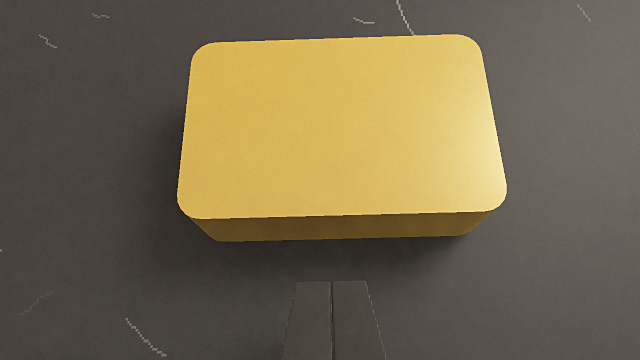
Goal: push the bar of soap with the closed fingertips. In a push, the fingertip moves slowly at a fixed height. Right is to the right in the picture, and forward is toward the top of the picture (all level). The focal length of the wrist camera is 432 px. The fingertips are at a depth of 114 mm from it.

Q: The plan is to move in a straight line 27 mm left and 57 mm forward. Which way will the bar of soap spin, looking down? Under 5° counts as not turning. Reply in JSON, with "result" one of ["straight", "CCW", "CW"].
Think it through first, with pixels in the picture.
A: The push goes from (331, 309) to (244, 118).
In the picture, it goes mostly up.
The center of mass is at (337, 139). Projected to the push's height, it's at (337, 127).
The push's line passes left of the center of mass.
Pushing up, left of the center of mass, turns it clockwise.
Answer: {"result": "CW"}

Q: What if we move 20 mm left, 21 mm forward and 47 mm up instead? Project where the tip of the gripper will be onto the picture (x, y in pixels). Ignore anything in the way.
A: (217, 167)

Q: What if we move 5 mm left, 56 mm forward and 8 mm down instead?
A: (314, 133)

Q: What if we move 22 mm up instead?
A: (331, 300)

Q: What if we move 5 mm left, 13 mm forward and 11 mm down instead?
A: (313, 265)
